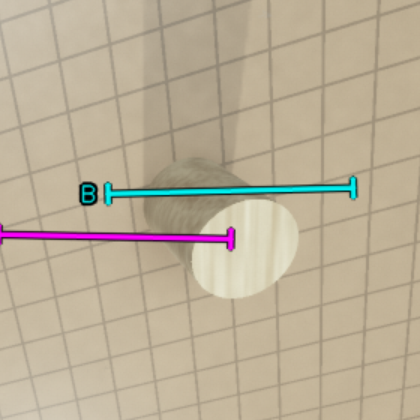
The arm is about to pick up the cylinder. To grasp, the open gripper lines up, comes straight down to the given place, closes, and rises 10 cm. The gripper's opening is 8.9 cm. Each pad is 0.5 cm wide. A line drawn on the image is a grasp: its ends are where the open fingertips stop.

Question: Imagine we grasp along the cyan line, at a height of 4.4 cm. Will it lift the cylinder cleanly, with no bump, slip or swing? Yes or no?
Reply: No
